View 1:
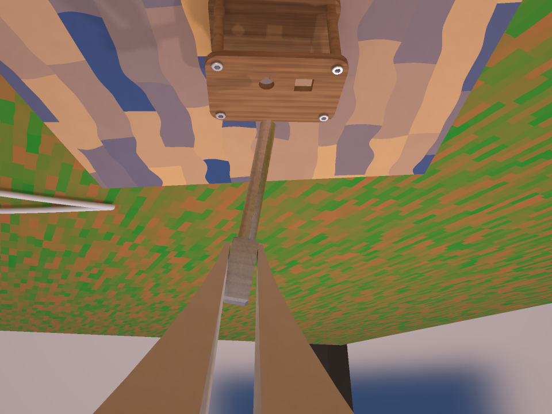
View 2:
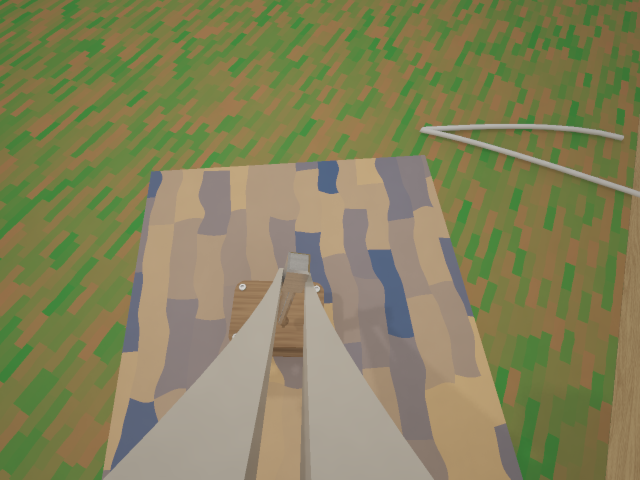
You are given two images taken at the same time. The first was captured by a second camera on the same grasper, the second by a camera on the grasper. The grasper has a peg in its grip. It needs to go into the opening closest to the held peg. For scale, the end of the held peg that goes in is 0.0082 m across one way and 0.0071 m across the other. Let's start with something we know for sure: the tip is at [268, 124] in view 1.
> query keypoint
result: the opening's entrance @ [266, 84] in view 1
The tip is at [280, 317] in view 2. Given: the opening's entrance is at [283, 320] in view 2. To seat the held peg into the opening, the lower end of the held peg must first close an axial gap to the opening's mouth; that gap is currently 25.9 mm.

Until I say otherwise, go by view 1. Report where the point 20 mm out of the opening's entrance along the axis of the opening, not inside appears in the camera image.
[267, 119]
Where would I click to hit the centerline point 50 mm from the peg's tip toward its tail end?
[247, 232]
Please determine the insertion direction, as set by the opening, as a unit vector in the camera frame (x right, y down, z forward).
[-0.03, -0.91, 0.41]
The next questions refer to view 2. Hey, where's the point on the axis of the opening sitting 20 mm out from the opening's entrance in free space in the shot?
[281, 313]
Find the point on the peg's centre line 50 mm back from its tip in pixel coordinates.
[290, 286]
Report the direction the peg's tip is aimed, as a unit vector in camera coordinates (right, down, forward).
[-0.20, 0.50, 0.84]
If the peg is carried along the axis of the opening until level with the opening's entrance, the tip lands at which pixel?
[283, 327]
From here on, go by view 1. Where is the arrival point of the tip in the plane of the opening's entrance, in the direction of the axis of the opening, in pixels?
[267, 78]
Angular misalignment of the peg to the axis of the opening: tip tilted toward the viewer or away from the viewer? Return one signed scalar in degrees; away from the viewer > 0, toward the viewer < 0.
-2
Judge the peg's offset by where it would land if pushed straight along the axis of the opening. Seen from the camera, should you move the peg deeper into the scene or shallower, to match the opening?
Deeper
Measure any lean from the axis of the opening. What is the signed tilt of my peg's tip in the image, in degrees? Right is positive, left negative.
11°
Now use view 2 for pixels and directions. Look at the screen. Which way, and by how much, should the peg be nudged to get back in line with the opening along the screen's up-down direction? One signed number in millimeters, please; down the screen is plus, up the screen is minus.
-4.2 mm
